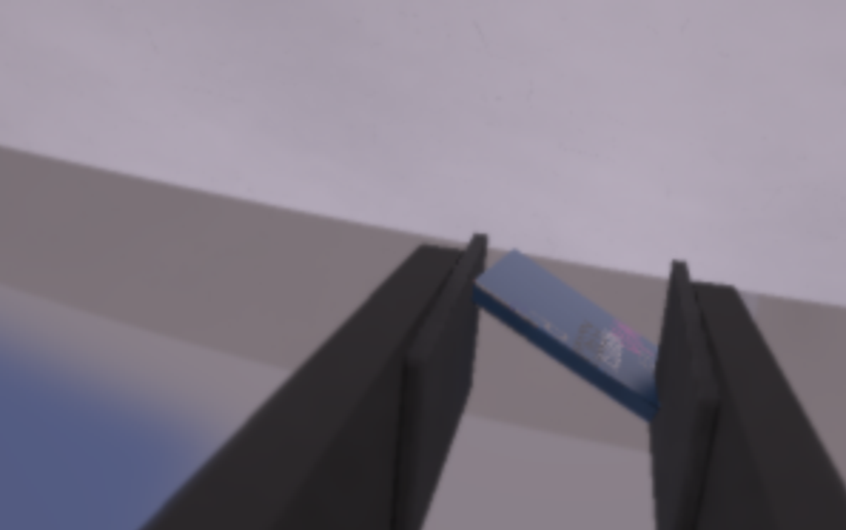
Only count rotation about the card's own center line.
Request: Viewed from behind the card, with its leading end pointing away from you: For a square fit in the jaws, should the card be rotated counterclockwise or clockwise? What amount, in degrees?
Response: counterclockwise, 26.9°

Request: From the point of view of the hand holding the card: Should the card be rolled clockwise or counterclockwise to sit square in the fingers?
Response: counterclockwise

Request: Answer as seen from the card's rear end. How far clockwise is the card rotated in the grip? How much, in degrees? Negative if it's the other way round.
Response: 26.9

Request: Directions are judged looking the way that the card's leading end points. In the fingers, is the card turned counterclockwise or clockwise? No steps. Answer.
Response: clockwise
